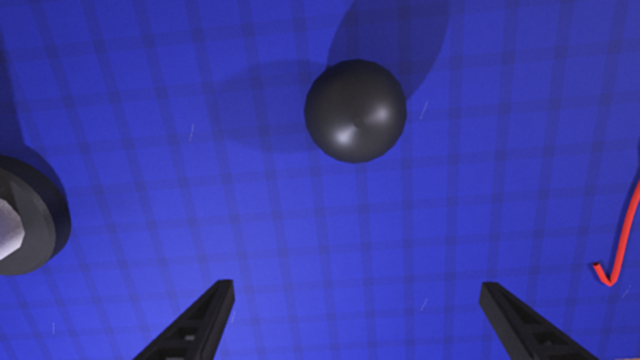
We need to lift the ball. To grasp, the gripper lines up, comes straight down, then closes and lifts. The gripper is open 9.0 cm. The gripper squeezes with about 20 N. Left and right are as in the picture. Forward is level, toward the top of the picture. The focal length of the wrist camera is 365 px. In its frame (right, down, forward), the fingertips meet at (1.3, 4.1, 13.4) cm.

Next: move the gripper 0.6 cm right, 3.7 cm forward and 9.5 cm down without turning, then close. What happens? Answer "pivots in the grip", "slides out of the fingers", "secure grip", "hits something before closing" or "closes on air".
secure grip

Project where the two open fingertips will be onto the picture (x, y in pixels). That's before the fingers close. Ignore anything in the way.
(279, 132) and (435, 132)

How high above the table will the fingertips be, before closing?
3.6 cm
